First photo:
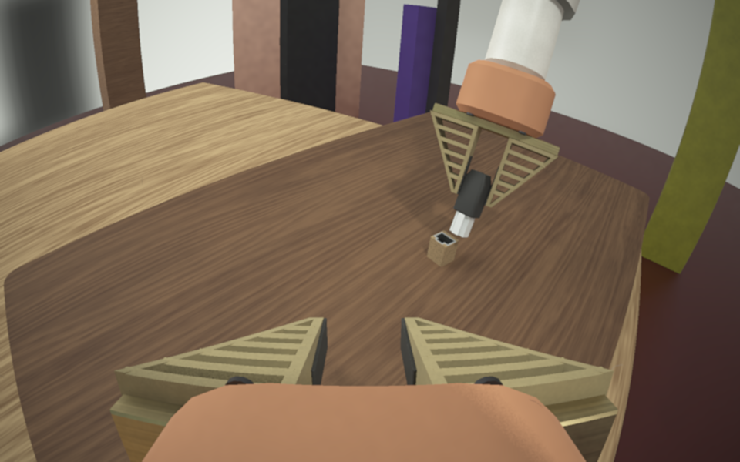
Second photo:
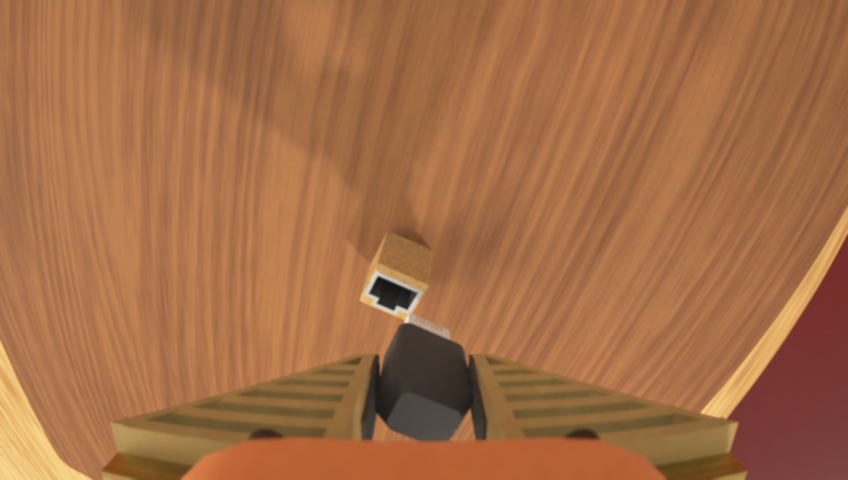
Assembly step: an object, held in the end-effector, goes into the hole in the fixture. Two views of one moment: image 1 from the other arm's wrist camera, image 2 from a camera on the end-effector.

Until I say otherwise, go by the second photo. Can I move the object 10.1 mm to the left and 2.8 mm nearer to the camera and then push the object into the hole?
Not yet. Swing the object's back end 21° further from the camera, pivoting on its leading end. Then make that move, and guide it straight in.
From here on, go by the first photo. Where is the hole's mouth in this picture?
(444, 238)
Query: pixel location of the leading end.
(458, 233)
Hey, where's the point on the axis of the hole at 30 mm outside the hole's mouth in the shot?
(452, 202)
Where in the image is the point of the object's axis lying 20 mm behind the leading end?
(468, 206)
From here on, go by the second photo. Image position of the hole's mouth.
(393, 293)
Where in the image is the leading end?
(423, 331)
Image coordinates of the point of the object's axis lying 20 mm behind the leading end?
(423, 364)
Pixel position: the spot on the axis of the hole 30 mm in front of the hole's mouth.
(374, 371)
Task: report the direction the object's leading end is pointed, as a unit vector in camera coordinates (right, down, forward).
[0.00, -0.19, 0.98]
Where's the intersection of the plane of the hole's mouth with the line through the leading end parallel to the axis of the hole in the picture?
(427, 307)
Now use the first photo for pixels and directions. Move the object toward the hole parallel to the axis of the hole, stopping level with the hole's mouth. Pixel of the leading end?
(455, 246)
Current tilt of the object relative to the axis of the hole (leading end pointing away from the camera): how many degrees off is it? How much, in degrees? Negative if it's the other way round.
-19
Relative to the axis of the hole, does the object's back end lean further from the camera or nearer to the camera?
Further
